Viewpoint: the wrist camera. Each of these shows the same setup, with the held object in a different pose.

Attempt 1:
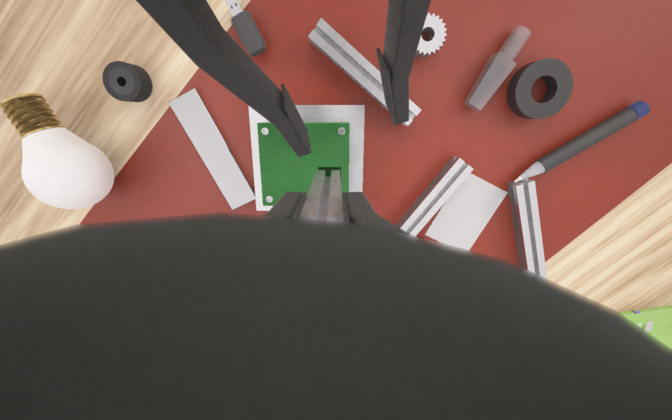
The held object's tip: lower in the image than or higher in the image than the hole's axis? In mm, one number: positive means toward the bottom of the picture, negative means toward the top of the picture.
-2.3
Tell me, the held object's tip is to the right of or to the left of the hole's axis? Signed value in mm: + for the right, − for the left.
-0.6
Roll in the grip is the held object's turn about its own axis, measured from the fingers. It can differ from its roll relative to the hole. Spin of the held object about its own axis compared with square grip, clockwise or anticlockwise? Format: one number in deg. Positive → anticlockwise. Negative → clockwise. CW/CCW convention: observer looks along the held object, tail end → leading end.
0
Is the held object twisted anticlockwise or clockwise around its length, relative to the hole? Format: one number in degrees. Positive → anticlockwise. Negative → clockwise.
0
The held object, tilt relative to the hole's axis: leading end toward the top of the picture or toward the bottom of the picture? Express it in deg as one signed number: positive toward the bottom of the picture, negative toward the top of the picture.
0

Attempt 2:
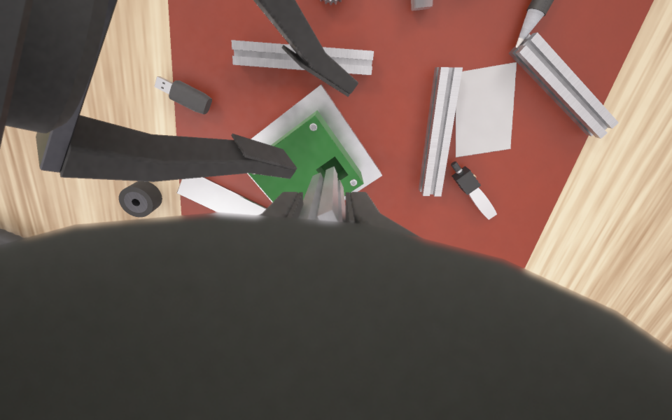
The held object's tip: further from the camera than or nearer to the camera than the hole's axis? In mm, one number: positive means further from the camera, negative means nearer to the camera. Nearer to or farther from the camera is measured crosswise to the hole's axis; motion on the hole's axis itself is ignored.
-0.5
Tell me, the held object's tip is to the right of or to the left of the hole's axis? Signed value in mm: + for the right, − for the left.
-2.4
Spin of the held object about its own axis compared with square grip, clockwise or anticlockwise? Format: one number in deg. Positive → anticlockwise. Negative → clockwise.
24
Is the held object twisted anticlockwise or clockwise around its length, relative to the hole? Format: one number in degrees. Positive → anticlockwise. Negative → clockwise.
-11
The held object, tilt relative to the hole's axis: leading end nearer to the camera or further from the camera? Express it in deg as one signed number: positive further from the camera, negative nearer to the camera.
8

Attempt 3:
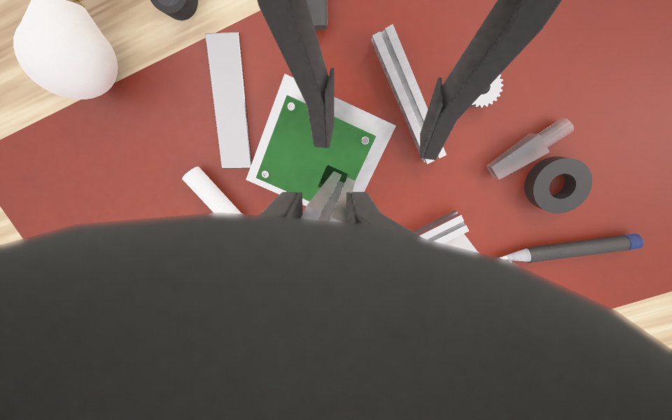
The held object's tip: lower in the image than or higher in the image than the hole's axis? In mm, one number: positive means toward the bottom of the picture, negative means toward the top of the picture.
1.8
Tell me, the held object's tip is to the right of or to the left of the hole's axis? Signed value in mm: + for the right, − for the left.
4.6
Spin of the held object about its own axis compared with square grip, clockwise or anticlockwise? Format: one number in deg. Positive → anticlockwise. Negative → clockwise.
-24
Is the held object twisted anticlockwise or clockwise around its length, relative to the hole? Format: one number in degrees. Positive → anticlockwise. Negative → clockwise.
0
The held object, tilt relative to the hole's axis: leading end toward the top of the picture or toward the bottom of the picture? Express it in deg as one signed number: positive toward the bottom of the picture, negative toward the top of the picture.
1

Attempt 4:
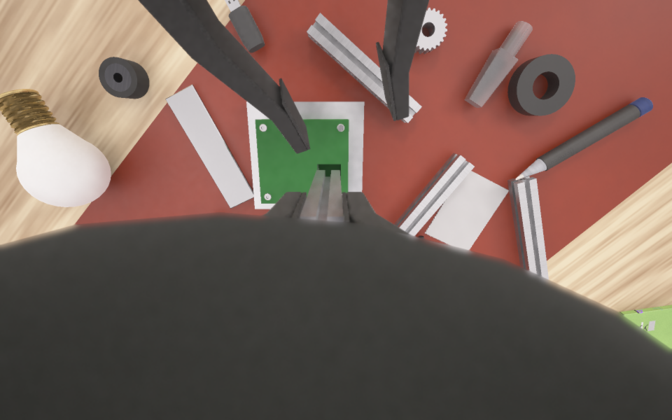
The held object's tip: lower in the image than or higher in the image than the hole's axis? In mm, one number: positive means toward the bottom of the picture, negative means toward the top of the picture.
0.0
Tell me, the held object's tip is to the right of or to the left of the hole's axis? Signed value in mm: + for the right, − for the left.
0.0
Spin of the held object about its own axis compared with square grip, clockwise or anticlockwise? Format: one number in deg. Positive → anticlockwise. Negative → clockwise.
0
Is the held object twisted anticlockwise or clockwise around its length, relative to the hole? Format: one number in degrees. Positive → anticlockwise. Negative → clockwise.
0
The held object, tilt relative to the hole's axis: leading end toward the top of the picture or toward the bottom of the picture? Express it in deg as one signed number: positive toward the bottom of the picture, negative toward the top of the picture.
0
